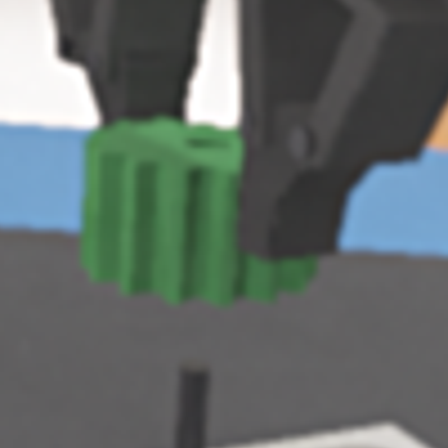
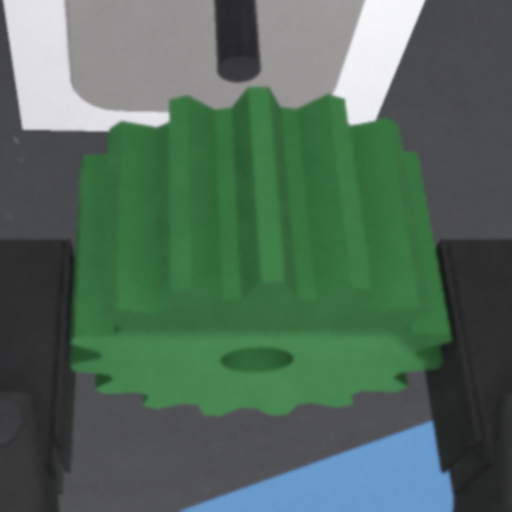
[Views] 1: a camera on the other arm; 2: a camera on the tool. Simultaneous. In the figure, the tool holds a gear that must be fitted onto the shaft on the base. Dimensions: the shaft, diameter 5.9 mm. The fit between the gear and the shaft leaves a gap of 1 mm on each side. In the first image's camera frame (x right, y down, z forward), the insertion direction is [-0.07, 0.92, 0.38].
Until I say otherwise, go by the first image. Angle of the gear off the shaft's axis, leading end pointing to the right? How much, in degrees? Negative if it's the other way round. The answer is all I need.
0
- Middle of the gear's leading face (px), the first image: (198,268)
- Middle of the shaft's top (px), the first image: (195,364)
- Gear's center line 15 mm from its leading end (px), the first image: (203,184)
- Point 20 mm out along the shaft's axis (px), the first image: (202,258)
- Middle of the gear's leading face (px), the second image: (246,185)
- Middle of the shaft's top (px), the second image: (239,69)
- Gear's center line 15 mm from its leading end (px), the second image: (253,299)
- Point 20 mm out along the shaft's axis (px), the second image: (246,200)
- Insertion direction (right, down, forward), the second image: [0.00, -0.83, 0.56]
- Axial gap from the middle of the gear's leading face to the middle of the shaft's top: 18.2 mm
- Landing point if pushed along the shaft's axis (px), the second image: (239,66)
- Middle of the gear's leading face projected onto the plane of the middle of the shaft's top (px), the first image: (192,365)

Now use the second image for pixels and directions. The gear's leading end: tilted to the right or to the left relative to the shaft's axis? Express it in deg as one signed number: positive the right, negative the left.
0
